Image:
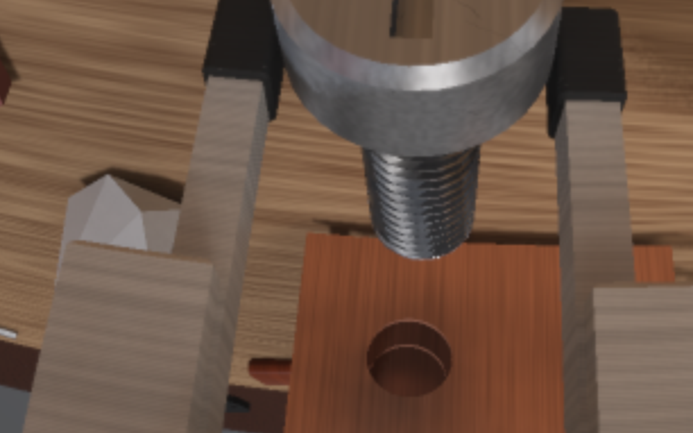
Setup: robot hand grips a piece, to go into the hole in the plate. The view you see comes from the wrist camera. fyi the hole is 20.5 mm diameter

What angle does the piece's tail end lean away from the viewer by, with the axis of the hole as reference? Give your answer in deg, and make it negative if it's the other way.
0
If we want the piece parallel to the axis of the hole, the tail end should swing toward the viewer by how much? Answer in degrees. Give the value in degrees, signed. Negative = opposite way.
0
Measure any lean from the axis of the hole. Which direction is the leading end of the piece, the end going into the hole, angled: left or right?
right
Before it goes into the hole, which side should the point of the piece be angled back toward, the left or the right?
It should be angled back toward the left.
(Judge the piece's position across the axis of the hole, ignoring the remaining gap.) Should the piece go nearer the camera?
Yes
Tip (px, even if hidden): (423, 215)
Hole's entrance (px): (409, 357)
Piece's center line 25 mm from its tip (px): (421, 152)
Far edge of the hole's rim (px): (413, 319)
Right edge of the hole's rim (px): (452, 361)
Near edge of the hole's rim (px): (405, 397)
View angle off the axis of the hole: 16 degrees
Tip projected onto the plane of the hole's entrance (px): (413, 315)
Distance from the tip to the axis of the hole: 11.1 mm
